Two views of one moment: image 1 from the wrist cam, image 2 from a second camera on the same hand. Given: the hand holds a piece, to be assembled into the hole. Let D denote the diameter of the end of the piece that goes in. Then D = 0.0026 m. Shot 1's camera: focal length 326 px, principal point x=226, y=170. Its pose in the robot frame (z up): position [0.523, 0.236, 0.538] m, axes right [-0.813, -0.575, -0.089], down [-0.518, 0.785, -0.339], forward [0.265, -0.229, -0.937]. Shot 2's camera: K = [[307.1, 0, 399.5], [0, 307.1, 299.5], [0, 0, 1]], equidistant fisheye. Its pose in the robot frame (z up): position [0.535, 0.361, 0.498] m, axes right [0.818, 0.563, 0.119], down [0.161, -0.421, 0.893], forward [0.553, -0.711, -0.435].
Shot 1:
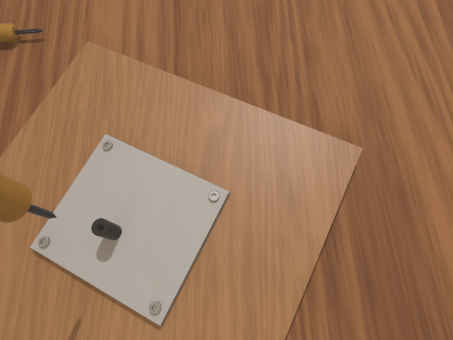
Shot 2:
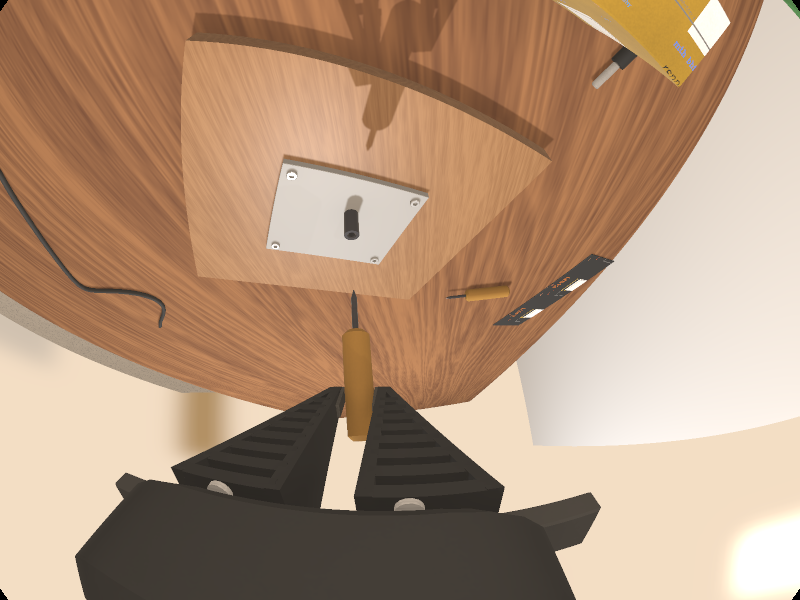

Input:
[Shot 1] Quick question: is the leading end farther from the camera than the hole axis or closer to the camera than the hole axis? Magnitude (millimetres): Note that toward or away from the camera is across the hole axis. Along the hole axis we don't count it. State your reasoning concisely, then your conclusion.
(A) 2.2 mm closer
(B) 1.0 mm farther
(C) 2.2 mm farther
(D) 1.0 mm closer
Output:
Shot 1: leading end at x=56, y=217, hole at x=100, y=227
Shot 2: leading end at x=353, y=290, hole at x=351, y=235
Let g be the gap along the axis, d the offset away from shot 1's camera, and s the offset downward in shot 1
s ≈ 2.2 mm
In shot 1 it looks 14.4 mm out along the axis: 0.47 g + 0.88 d - 0.01 s = 14.4
In shot 2 it looks 23.9 mm out along the axis: 0.78 g + 0.14 d - 0.61 s = 23.9
Solving: g = 32.5 mm, d = -1.0 mm
Answer: D
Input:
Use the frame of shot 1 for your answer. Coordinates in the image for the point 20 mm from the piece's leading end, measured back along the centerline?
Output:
x=15, y=203
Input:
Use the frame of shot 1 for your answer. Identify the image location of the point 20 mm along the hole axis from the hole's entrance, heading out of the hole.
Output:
x=76, y=217
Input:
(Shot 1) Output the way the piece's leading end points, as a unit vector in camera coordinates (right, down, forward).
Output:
[0.08, 0.33, 0.94]
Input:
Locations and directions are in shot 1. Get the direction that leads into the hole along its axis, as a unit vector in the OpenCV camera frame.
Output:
[0.09, 0.34, 0.94]
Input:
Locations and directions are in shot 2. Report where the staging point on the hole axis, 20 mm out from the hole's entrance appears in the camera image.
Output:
x=353, y=269
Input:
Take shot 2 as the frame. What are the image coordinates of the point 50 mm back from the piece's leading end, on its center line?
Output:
x=360, y=405
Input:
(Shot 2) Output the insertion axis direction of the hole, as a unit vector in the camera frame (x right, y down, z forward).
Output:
[-0.12, -0.89, 0.43]
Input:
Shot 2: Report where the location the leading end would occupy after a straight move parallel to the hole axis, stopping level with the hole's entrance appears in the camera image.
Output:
x=351, y=232
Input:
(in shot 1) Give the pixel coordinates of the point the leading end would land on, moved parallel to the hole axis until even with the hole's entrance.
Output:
x=99, y=232
